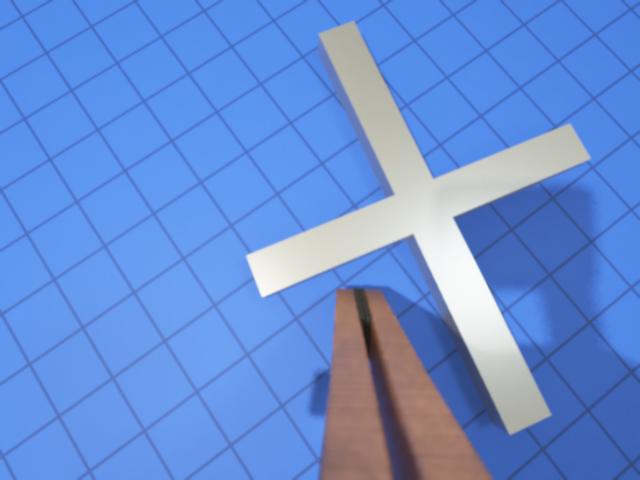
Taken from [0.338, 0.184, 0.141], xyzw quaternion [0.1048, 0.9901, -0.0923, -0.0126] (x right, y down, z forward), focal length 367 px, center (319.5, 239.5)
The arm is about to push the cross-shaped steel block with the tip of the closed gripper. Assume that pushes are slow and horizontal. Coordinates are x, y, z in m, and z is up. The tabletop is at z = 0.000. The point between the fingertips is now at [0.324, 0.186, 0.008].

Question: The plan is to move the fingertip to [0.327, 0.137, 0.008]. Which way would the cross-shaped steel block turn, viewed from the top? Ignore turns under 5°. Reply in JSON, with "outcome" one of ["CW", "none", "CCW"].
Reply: {"outcome": "CW"}

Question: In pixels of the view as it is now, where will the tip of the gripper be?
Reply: [321, 180]

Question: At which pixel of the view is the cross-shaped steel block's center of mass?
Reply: [419, 210]

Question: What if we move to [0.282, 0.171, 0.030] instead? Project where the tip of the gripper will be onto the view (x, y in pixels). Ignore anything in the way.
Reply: [486, 230]

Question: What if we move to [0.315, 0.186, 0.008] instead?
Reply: [382, 300]
